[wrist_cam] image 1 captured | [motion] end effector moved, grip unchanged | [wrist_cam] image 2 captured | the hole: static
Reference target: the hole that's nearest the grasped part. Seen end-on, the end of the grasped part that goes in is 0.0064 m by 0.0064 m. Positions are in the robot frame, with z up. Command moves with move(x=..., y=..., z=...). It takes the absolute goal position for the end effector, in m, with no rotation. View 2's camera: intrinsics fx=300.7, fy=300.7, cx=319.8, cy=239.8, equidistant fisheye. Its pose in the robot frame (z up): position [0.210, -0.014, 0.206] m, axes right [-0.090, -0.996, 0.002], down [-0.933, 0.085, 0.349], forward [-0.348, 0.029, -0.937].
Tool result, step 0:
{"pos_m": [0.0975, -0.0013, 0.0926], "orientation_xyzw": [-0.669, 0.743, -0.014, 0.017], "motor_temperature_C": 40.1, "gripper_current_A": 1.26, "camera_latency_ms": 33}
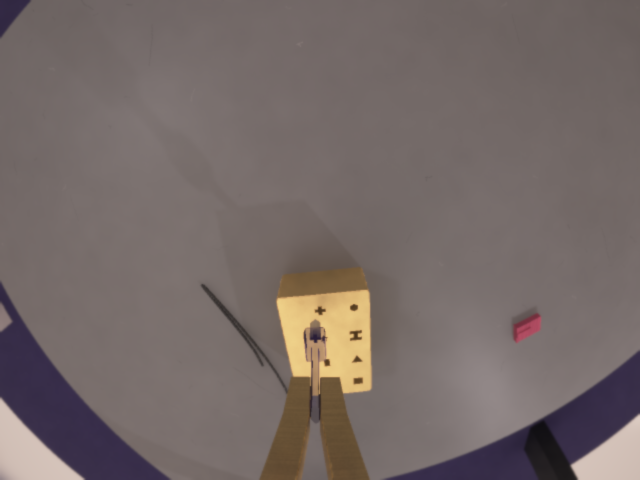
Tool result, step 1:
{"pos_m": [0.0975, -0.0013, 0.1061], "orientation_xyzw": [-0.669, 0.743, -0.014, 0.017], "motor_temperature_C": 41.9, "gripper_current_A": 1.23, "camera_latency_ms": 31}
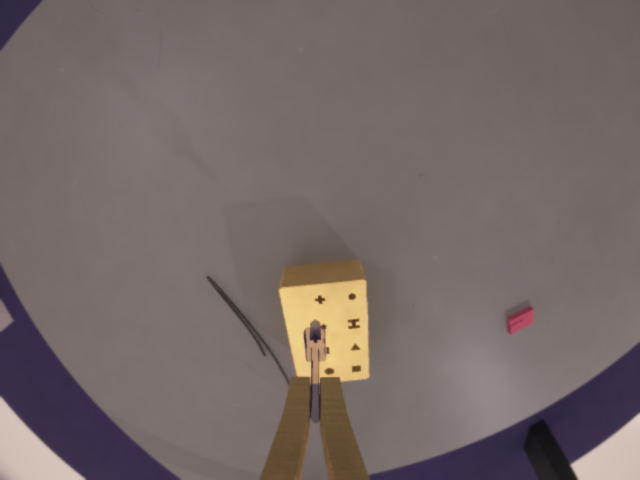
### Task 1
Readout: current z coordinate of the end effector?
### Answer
0.1061
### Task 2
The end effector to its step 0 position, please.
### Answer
move(x=0.0975, y=-0.0013, z=0.0926)
